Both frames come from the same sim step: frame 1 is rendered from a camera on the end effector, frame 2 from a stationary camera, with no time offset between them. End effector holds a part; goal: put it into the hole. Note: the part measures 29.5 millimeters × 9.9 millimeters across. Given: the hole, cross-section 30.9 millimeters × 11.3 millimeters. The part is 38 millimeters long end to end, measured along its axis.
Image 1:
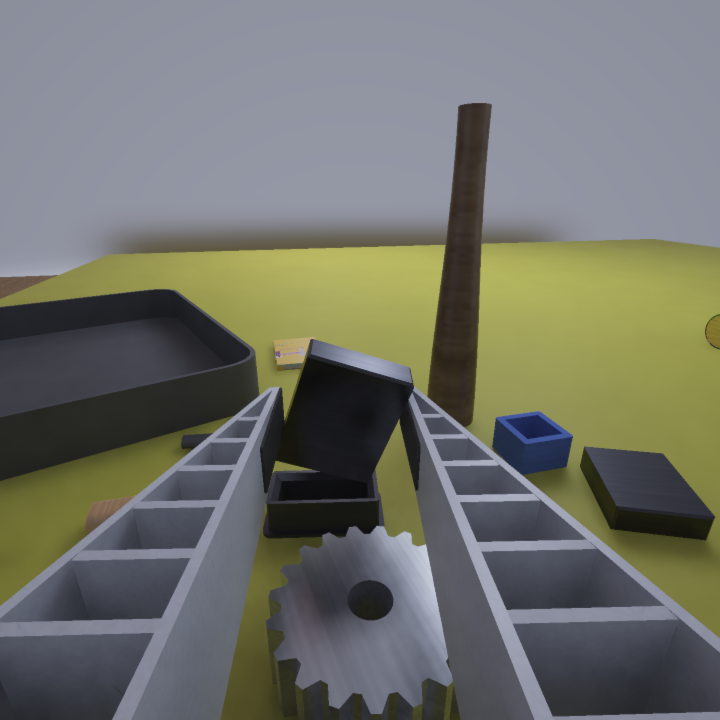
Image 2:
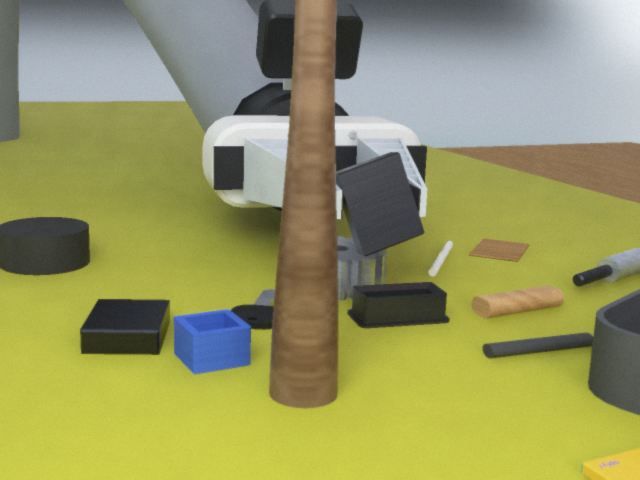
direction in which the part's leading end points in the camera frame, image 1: [-0.32, 0.82, 0.48]
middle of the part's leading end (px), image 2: (391, 244)
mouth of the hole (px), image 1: (323, 485)
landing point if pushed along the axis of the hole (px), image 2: (389, 282)
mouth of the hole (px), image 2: (399, 289)
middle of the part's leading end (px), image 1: (322, 462)
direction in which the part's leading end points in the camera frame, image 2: [0.31, 0.93, 0.17]
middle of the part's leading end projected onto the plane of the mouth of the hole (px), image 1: (324, 507)
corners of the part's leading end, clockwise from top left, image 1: (280, 442), (364, 463), (364, 482), (276, 460)
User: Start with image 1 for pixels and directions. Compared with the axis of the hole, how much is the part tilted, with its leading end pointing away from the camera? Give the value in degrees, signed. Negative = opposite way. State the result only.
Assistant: 10.3
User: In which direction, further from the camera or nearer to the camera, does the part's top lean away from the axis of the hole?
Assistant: nearer
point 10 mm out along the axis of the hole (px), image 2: (401, 267)
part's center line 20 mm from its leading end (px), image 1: (341, 413)
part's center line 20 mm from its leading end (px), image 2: (377, 202)
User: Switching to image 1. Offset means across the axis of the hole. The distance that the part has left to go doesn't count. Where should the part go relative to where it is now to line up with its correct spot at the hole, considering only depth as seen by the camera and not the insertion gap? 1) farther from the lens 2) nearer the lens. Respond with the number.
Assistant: 1
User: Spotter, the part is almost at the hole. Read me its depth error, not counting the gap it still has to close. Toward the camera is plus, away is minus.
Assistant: +12 mm
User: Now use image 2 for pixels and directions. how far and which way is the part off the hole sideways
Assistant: 5 mm left
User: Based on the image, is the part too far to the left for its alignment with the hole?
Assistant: Yes
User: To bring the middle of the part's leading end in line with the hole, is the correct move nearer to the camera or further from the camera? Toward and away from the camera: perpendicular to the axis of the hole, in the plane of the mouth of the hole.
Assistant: nearer
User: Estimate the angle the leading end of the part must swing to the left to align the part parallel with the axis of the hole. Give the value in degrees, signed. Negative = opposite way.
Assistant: 20.6
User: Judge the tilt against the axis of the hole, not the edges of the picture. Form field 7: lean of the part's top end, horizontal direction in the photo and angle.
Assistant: Left, 20.6°
